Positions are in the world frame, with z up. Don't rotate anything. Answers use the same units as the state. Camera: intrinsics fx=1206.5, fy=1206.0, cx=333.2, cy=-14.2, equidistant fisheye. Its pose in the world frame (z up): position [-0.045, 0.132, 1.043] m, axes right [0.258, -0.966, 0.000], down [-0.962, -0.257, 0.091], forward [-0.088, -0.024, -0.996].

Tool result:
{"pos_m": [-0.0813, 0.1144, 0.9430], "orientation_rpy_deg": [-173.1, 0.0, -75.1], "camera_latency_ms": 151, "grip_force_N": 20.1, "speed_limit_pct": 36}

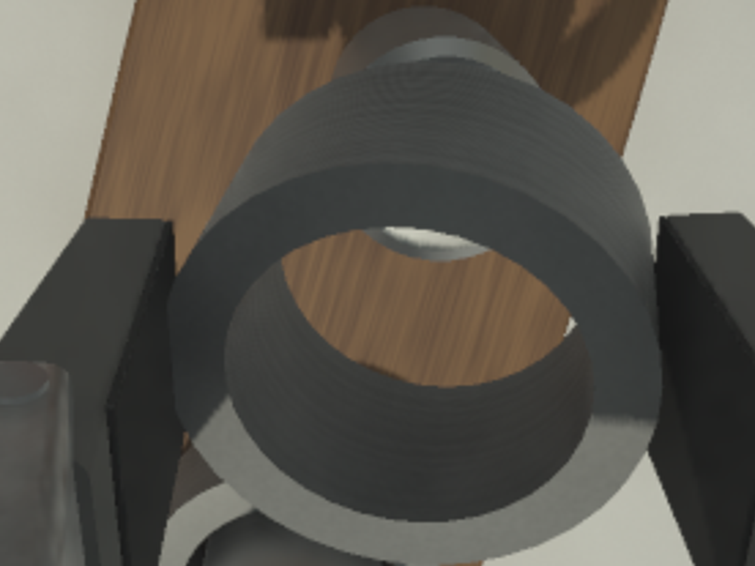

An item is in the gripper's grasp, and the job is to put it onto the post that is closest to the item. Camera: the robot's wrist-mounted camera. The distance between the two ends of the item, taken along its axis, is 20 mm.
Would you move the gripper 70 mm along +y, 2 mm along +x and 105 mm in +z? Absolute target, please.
[-0.0793, 0.1844, 1.0480]
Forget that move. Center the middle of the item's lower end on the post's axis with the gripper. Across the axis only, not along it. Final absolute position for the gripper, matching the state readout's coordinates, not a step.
[-0.0745, 0.1138, 0.9430]
